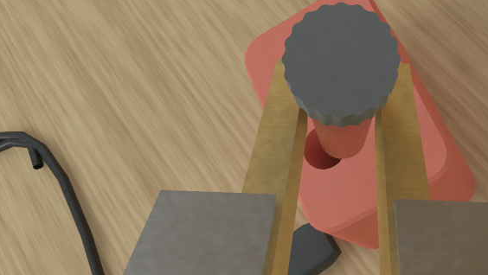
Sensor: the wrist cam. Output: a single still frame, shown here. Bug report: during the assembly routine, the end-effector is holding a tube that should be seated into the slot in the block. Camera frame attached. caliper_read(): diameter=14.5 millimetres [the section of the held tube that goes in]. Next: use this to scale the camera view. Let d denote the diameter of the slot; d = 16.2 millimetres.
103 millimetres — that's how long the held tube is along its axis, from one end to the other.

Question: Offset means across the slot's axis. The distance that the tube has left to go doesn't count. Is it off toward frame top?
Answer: No

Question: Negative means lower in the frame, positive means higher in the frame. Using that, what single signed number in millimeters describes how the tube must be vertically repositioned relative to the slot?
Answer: +3.5 mm

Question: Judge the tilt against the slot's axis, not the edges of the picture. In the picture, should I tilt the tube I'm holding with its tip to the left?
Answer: No

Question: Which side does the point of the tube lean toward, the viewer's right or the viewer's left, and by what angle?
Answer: The viewer's left, 19.0°

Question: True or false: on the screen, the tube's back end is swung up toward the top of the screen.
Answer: False

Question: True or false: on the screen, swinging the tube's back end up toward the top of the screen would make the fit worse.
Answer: False

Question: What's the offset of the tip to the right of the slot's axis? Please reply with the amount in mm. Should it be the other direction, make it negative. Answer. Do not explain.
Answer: 14.2

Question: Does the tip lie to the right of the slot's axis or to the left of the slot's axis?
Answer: Right

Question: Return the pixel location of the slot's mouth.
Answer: (324, 146)

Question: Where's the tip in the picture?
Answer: (342, 135)

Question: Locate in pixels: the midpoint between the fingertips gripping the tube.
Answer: (341, 95)

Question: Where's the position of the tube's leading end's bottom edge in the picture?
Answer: (342, 156)

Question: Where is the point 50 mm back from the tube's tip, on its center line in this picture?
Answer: (341, 111)

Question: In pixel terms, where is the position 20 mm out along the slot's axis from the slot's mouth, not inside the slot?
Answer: (302, 131)

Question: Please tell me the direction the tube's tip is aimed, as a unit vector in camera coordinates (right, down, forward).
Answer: [0.02, 0.15, 0.99]

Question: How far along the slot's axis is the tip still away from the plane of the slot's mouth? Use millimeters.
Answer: 21.7 mm

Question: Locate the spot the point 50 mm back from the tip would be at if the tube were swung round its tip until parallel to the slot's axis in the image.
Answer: (273, 80)

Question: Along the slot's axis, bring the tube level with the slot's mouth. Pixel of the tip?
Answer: (363, 152)
